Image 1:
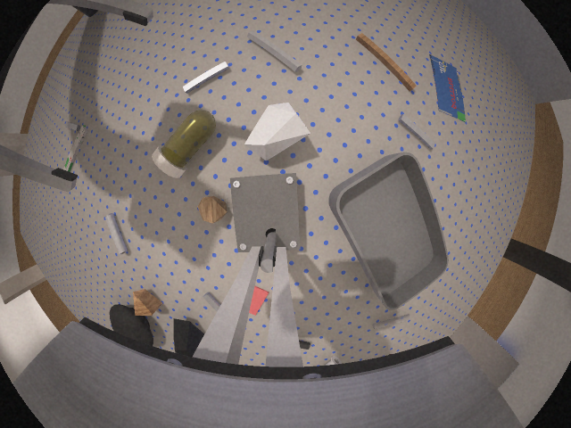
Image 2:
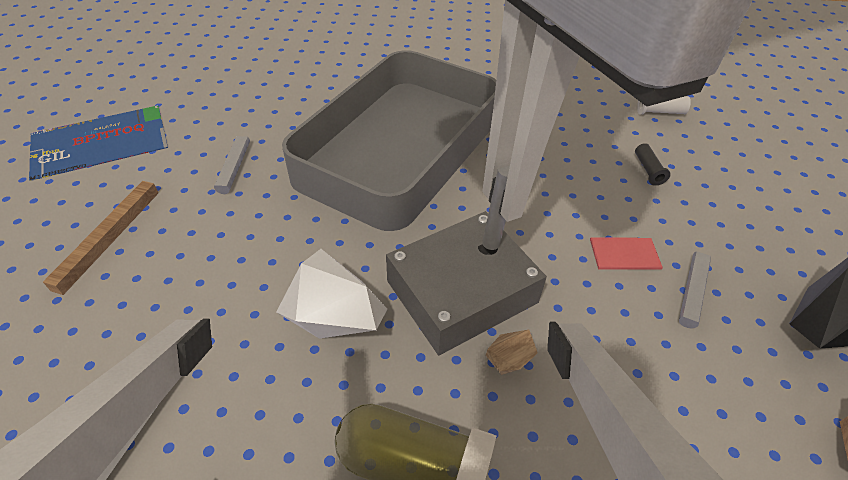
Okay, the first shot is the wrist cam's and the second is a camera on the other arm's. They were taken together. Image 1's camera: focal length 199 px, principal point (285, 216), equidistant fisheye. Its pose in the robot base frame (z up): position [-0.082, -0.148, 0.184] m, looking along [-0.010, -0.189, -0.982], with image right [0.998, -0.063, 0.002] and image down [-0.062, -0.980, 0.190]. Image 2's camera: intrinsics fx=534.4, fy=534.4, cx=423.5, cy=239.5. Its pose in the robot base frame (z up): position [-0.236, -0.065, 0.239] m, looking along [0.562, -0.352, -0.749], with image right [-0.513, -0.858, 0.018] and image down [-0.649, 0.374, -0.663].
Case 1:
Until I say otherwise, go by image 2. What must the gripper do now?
Tilt the grasped peg's tail end 2° left and 2° to the near side, pivoting on its leading end. Turn it 4° counterclockwise, as seen from its tail end. Shift the grasped peg 1.2 mm left and 1.9 mm to the near side. Then push it straight in.
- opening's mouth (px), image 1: (271, 234)
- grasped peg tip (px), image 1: (272, 237)
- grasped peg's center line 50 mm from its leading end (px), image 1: (268, 266)
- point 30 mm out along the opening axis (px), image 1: (269, 246)
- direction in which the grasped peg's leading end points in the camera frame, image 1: [0.00, -0.24, 0.97]
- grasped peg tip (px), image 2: (490, 243)
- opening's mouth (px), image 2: (487, 247)
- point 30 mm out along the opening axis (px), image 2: (494, 207)
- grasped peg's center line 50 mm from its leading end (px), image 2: (507, 170)
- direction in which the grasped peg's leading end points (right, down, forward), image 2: [-0.07, 0.68, 0.73]
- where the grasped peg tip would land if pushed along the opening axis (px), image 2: (490, 245)
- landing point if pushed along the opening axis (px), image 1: (272, 237)
